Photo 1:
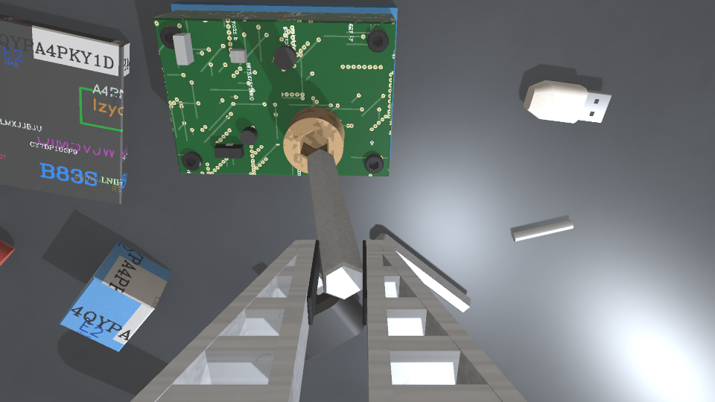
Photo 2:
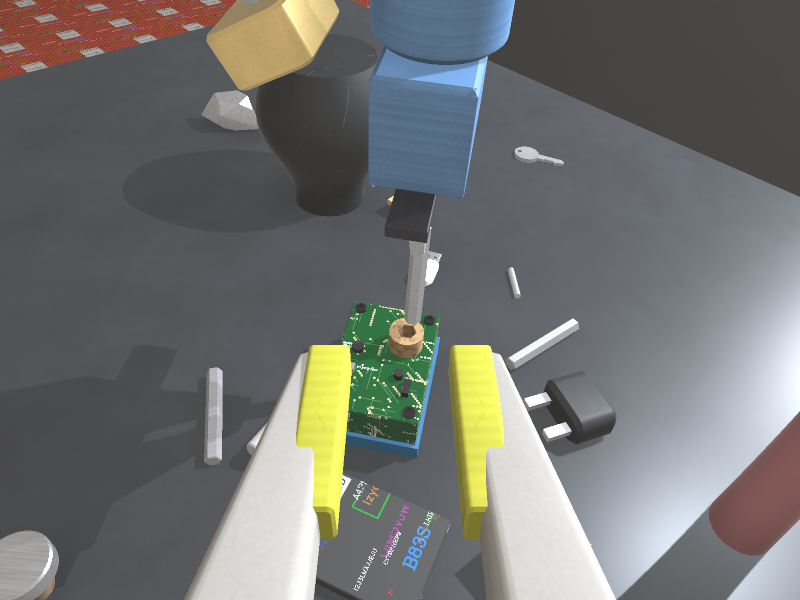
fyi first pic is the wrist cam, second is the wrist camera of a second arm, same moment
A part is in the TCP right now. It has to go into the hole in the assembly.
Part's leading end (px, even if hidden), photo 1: [320, 162]
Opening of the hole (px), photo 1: [313, 146]
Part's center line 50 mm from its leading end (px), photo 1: [337, 250]
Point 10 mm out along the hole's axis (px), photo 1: [310, 158]
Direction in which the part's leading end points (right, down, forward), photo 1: [-0.15, -0.46, 0.87]
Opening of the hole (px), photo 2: [406, 331]
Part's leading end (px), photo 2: [412, 320]
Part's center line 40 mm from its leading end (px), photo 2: [418, 261]
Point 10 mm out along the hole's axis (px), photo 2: [407, 319]
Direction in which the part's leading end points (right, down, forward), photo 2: [-0.06, 0.76, 0.64]
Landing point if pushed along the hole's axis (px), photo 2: [411, 328]
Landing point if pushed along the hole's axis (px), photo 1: [321, 153]
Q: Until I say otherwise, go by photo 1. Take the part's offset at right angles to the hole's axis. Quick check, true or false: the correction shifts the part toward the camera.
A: True
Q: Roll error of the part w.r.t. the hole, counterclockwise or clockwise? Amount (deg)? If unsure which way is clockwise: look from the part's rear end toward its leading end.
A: Counterclockwise, 0.9°
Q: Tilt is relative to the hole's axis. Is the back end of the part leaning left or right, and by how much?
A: Right, 8.4°
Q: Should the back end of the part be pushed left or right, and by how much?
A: Left, 8.4°
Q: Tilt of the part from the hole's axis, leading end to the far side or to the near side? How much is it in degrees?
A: Far side, 2.3°
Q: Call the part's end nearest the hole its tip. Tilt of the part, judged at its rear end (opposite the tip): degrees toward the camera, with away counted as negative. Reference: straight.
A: 2.3°
